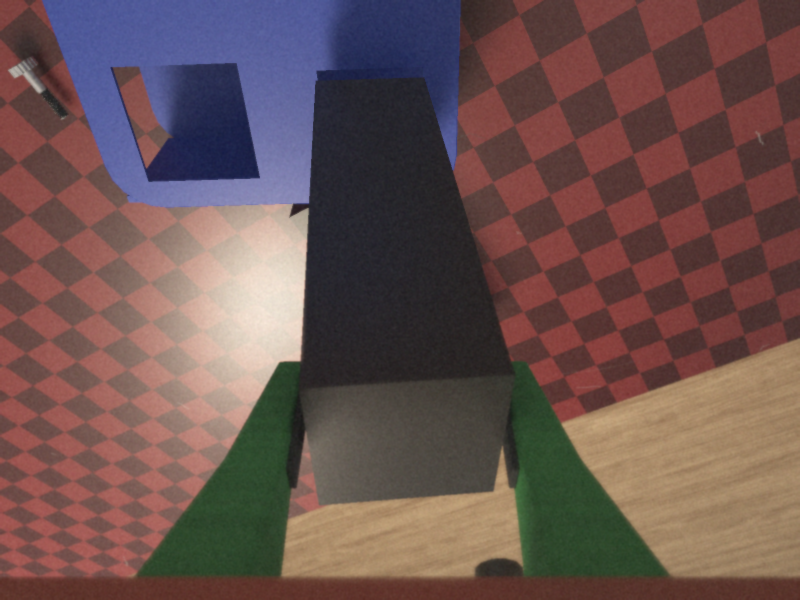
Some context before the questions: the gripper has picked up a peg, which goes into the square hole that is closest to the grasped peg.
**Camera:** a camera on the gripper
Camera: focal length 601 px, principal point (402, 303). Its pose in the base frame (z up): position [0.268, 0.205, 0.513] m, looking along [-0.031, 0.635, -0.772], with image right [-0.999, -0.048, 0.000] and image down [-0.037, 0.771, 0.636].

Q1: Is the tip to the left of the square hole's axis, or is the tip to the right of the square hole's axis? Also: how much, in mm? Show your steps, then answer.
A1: Tip at (371, 130), square hole at (373, 120)
Gap along the axis ≈ 9.7 mm
Pushed straight in, it lands at (372, 119)
Its miss has a component of 0.1 px to the left
Scale that way ≈ 2.7 px/mm
Offset = 0.1 / 2.7 = 0.0 mm
Final answer: 0.0 mm
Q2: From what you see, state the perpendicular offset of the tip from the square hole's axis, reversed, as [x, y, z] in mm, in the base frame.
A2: [0.0, 0.3, 0.0]
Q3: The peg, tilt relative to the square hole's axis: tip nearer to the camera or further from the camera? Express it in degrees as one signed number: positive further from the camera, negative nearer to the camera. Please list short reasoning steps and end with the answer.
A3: If it were straight, the peg would be seen about 24° from end-on
It's seen about 25° from end-on
Its tail end leans 25 - 24 = 1° further from the camera, so its tip points nearer to the camera
Final answer: -1
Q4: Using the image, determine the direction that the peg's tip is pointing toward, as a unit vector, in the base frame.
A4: [0.09, -0.03, -1.00]
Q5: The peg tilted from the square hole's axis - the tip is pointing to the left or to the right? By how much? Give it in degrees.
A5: left, 5 deg
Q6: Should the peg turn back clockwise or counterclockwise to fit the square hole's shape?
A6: counterclockwise
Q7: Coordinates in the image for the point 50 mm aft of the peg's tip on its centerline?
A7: (380, 204)
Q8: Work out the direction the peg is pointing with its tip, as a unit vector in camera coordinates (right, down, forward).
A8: [-0.09, -0.66, 0.75]
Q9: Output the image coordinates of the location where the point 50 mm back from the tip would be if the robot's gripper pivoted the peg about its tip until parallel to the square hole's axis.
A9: (365, 200)
